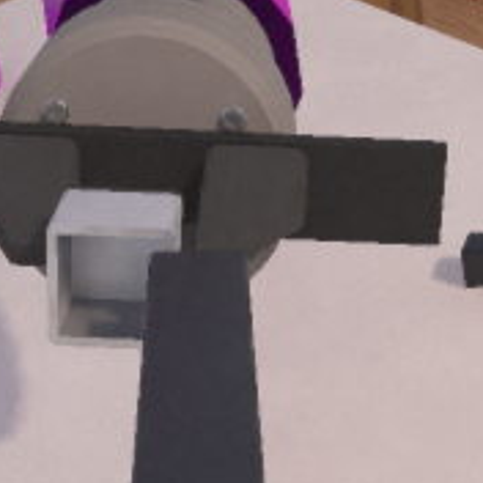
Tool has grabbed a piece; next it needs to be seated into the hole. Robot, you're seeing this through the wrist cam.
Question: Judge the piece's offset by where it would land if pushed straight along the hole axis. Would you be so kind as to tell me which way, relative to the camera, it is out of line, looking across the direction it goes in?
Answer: Toward the camera
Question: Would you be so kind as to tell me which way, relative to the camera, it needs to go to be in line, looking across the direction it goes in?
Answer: Away from the camera
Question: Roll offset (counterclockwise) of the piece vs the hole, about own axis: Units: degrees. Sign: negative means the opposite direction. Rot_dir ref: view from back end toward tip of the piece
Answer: 3
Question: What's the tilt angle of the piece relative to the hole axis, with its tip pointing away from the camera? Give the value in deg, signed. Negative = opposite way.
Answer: 0
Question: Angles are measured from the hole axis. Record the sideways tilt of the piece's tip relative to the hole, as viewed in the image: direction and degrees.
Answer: Left, 3°
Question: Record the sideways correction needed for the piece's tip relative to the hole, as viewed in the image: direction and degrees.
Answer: Right, 3°
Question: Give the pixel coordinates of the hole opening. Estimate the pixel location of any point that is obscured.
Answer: [110, 288]
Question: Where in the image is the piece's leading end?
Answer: [199, 297]
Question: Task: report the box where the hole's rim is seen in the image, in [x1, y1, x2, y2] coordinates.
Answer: [56, 234, 164, 340]
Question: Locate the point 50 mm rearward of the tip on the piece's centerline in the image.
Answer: [199, 422]
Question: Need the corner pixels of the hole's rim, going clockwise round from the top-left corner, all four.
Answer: [56, 234], [164, 238], [162, 340], [57, 336]
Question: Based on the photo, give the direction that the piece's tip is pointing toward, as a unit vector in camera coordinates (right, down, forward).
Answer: [-0.05, -0.45, 0.89]
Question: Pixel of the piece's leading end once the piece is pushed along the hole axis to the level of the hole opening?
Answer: [201, 285]
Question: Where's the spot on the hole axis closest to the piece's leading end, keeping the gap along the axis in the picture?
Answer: [107, 299]
